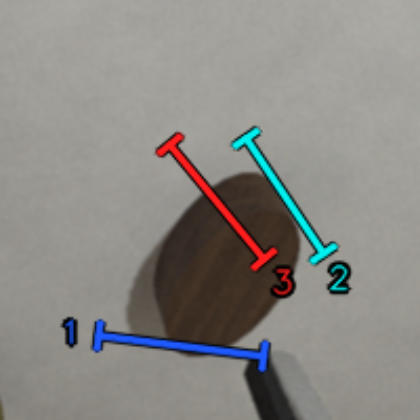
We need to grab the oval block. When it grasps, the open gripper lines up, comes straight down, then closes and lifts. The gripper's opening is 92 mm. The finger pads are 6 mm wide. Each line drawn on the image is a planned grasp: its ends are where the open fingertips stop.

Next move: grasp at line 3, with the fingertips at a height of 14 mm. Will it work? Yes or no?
No
